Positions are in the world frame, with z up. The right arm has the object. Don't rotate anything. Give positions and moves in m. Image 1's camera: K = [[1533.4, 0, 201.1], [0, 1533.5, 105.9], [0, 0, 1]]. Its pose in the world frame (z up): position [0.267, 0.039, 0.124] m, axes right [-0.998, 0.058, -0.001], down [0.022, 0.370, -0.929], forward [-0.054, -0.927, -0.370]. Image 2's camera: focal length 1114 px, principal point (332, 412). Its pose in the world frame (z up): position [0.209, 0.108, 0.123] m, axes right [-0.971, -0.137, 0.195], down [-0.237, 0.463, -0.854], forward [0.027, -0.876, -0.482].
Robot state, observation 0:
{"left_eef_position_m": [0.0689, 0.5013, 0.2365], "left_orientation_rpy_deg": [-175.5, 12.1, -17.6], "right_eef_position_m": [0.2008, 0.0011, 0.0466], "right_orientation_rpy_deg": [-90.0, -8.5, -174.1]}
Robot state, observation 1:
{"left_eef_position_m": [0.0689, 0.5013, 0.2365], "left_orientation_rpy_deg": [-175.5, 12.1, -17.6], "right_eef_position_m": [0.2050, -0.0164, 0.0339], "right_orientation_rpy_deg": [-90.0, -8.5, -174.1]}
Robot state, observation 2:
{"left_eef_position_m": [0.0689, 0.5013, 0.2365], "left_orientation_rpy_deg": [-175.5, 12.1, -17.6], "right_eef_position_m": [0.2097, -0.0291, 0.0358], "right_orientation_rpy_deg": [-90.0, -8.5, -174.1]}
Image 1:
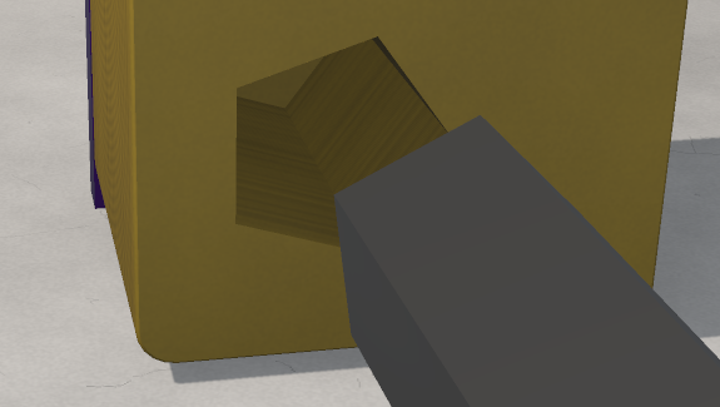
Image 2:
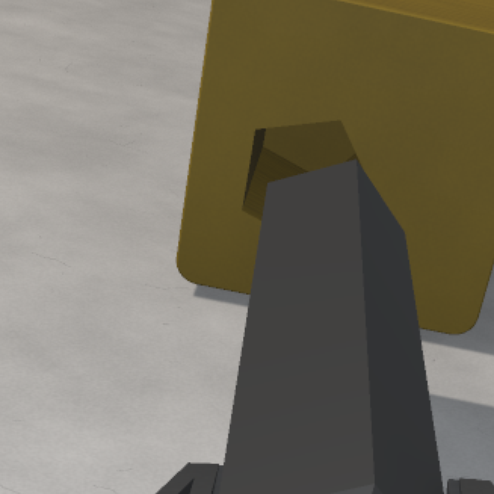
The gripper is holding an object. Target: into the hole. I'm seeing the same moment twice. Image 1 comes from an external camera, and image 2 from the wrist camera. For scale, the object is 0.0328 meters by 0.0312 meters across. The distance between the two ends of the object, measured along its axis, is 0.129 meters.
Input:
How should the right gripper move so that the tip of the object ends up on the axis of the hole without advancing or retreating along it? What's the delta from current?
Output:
[0.0070, 0.0007, -0.0002]

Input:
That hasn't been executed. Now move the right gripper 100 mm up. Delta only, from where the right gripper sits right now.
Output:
[0.0000, 0.0000, 0.1000]
